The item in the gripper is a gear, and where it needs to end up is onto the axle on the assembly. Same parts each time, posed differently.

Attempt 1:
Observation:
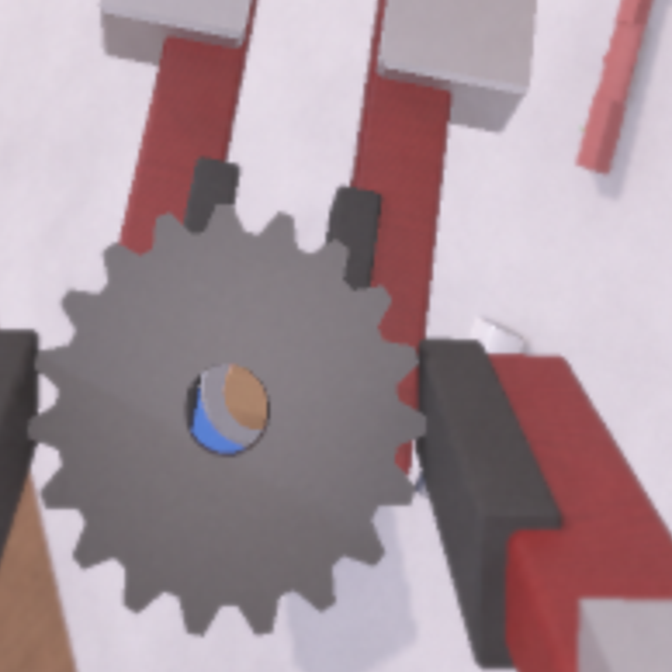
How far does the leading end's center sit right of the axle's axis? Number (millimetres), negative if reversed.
-4
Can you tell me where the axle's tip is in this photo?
[257, 393]
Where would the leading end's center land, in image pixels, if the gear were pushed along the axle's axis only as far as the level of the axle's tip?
[226, 396]

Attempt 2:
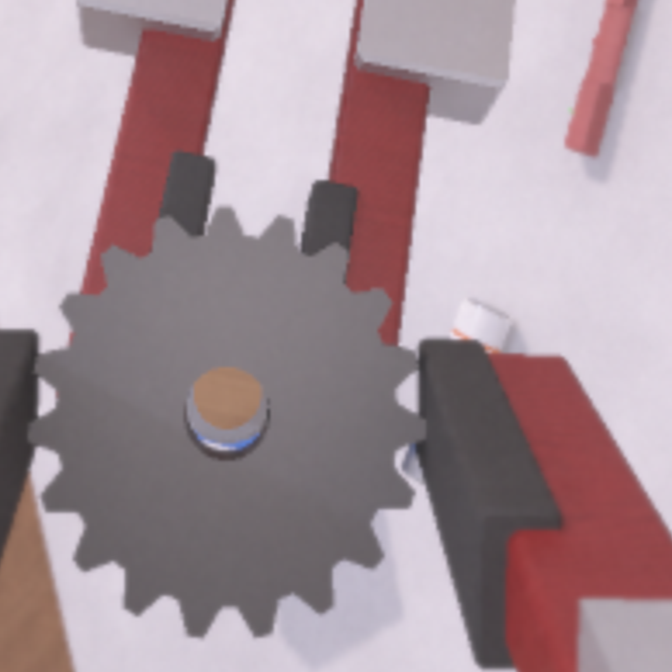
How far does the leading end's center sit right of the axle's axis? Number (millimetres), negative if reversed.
0
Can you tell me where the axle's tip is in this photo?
[227, 392]
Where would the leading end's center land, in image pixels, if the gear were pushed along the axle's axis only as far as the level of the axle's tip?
[227, 391]

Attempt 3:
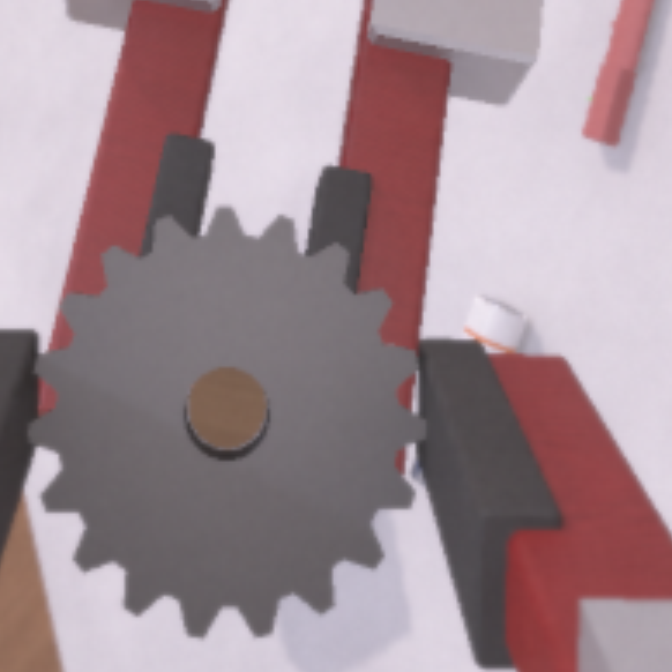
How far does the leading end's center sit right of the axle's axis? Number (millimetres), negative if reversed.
0
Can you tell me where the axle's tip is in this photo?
[227, 405]
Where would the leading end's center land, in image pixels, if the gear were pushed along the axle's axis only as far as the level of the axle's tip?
[227, 405]

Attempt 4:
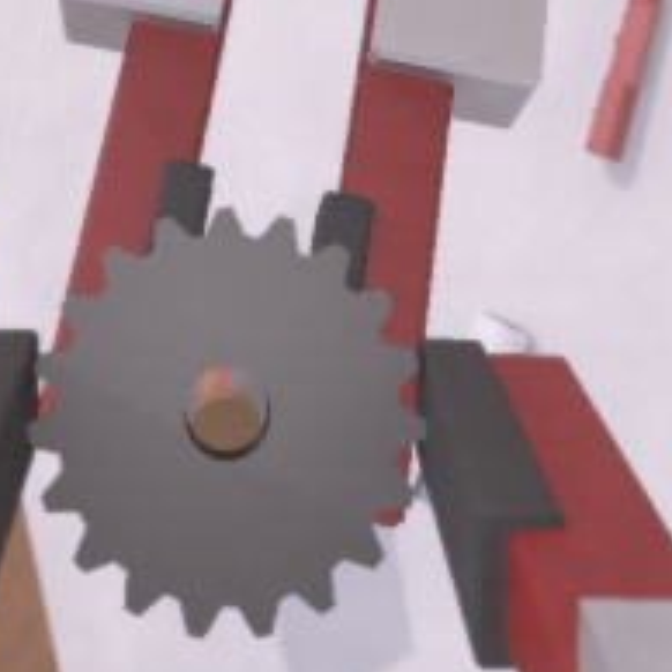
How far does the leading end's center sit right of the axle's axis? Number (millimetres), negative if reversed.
0
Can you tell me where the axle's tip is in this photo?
[225, 440]
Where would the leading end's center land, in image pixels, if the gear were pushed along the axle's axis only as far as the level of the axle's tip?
[226, 405]
